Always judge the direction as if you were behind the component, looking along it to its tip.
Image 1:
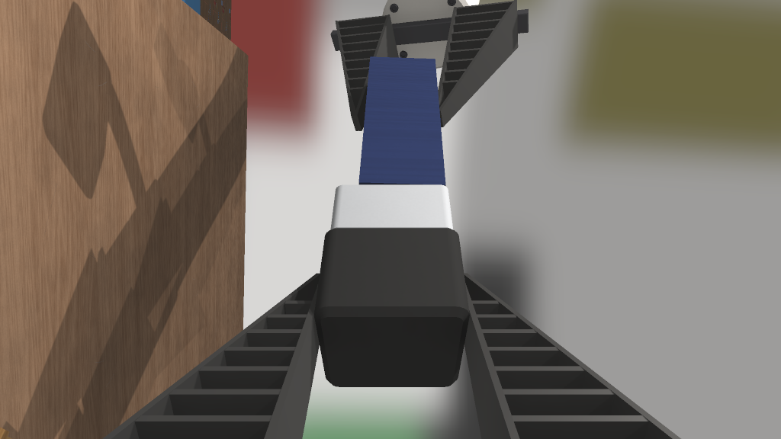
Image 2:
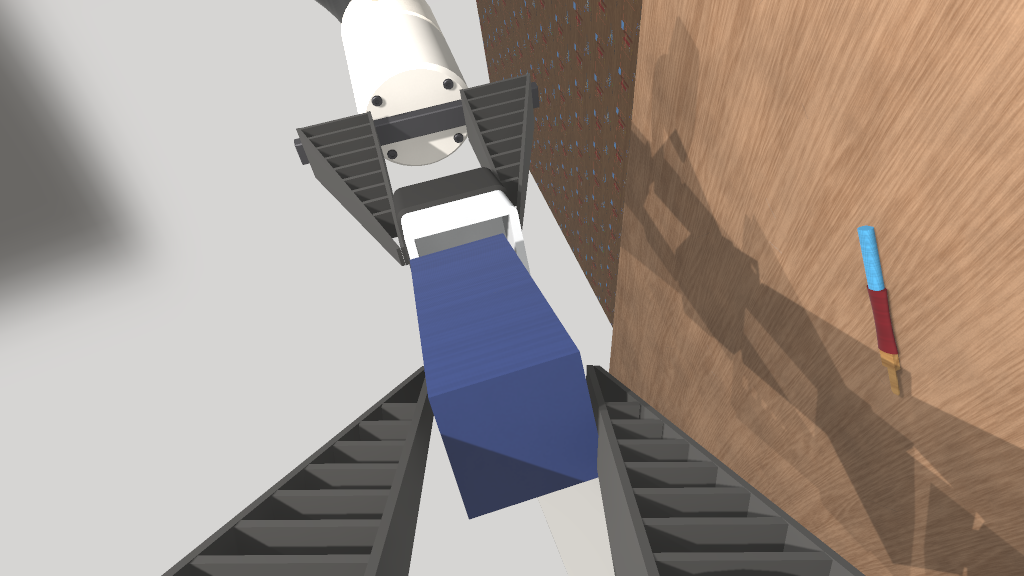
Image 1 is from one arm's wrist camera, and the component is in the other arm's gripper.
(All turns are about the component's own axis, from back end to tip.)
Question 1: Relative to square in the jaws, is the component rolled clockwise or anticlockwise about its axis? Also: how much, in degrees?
Anticlockwise, 13°

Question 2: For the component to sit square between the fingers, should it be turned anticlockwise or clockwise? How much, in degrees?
Clockwise, 13°

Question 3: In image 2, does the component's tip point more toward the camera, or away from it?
Away
